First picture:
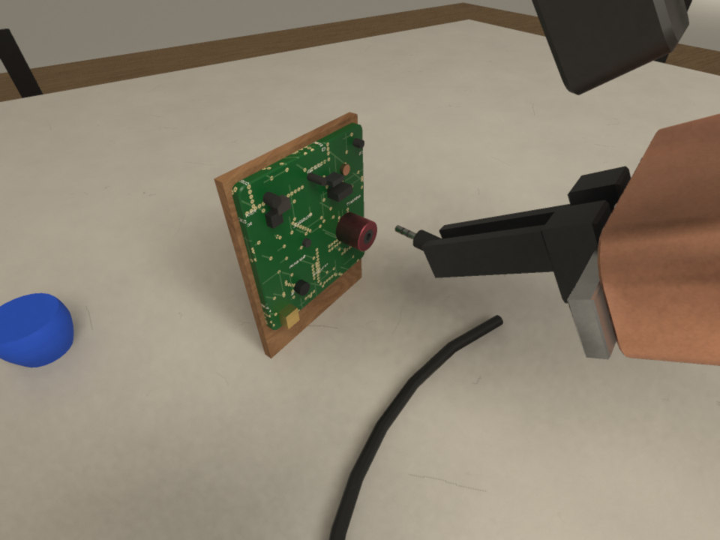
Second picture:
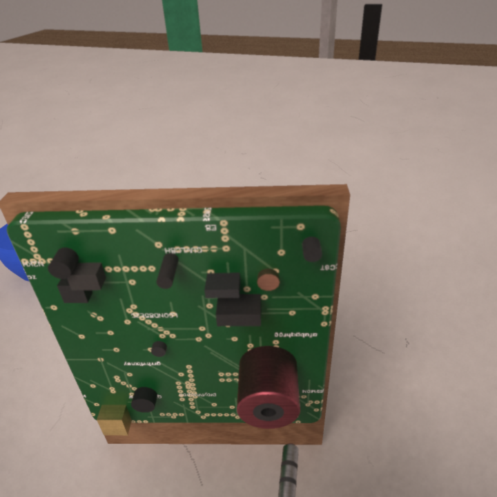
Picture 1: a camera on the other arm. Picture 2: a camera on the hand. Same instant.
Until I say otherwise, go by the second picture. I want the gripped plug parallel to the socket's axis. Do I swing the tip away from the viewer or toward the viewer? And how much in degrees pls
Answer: 3° toward

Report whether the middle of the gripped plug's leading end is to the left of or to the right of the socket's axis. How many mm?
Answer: 5.1 mm right

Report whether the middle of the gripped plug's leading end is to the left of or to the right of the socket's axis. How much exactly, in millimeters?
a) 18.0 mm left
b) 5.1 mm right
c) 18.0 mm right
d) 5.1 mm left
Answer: b

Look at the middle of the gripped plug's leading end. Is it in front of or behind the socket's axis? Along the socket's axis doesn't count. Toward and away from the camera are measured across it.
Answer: in front

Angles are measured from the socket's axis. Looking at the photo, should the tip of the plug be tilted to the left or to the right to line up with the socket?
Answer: To the left.
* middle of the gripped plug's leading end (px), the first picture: x=396, y=227
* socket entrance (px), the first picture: x=368, y=236
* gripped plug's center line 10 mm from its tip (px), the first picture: x=412, y=235
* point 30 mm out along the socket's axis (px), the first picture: x=418, y=258
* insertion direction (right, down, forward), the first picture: [-0.80, -0.39, 0.46]
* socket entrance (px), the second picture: x=268, y=412
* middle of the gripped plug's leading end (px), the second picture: x=291, y=446
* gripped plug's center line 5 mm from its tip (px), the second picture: x=289, y=468
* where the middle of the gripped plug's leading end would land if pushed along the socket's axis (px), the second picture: x=288, y=393
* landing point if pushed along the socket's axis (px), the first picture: x=374, y=218

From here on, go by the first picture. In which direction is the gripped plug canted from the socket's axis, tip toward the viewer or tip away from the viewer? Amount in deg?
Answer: 8° away

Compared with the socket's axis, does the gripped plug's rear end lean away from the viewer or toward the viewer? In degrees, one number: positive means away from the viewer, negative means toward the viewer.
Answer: -8
